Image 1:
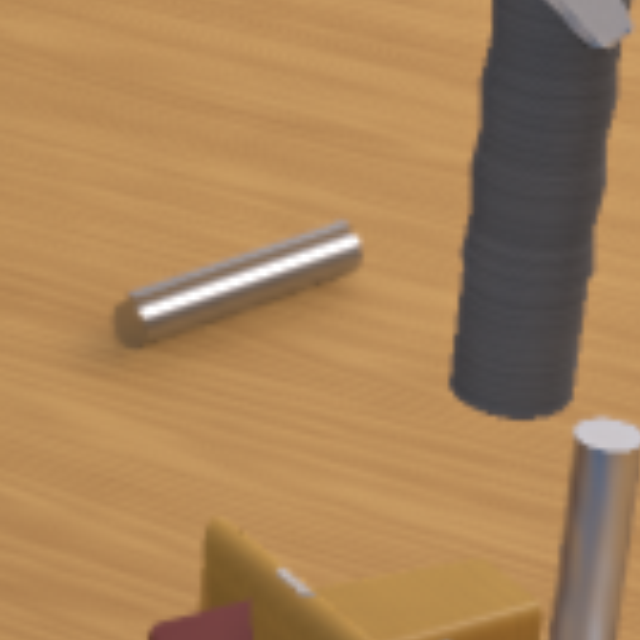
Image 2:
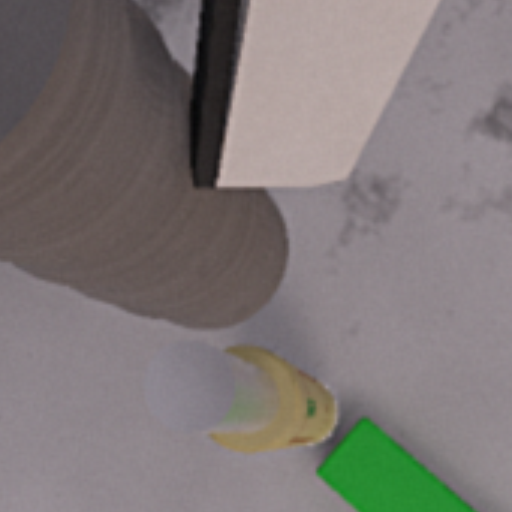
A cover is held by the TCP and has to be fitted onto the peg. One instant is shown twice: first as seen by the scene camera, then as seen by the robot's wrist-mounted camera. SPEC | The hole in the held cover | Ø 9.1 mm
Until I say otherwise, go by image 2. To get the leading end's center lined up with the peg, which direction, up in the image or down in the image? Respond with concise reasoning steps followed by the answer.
Leading end at (206, 248), peg at (188, 386)
Gap along the axis ≈ 5.0 mm
Pushed straight on, it lands at (213, 255)
Its miss has a component of 130.1 px up in the image
Scale that way ≈ 10.36 px/mm
Offset = 130.1 / 10.36 = 12.6 mm
So: down
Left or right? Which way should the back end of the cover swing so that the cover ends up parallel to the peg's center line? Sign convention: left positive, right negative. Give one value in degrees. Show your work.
Leading end at (206, 248)
50 mm back along its center line: (45, 124)
If it were straight, that would be at (73, 122)
The difference has a component of 28.9 px left
At about 17.26 px/mm, that's 28.9 / 17.26 = 1.7 mm
Its back end leans asin(1.7 / 50) = 2° that way, so its leading end points right
So: -2
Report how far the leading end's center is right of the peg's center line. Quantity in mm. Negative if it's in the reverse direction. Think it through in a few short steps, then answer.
Leading end at (206, 248), peg at (188, 386)
Gap along the axis ≈ 5.0 mm
Pushed straight on, it lands at (213, 255)
Its miss has a component of 29.0 px right
Scale that way ≈ 10.28 px/mm
Offset = 29.0 / 10.28 = 2.8 mm
So: 2.8
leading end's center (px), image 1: (511, 390)
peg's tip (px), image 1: (609, 434)
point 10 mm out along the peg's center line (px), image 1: (618, 362)
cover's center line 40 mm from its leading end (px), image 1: (548, 94)
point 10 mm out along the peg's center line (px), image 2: (170, 382)
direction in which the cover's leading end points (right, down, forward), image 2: [0.31, 0.21, 0.92]
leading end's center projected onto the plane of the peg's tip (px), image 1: (506, 426)
